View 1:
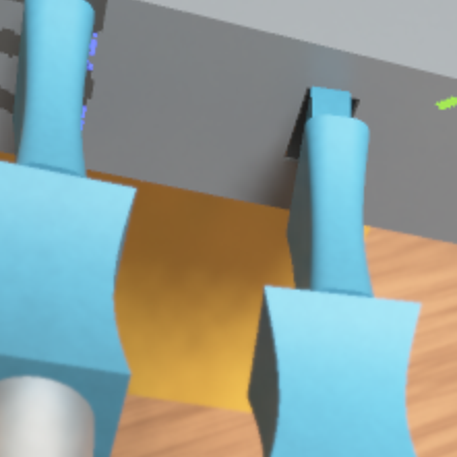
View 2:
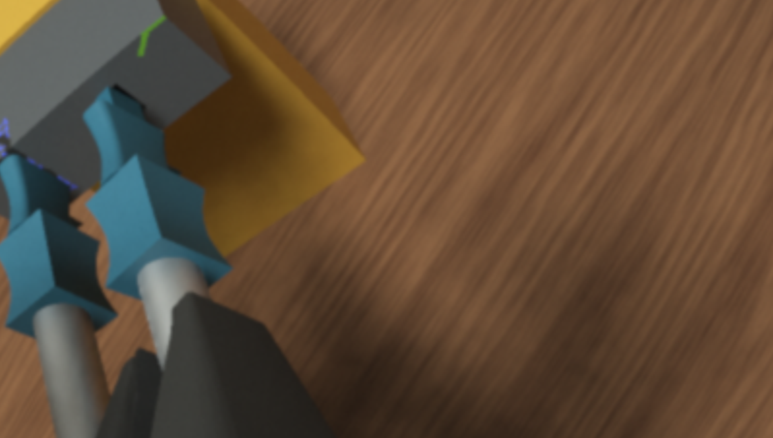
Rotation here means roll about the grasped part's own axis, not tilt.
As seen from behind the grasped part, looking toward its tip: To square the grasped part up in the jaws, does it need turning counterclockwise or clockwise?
counterclockwise
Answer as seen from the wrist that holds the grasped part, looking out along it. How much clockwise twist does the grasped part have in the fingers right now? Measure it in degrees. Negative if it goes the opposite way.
12.2
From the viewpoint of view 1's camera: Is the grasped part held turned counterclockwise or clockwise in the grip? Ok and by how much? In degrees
12.2 deg clockwise
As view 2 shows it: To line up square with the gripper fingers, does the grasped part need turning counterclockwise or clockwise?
counterclockwise
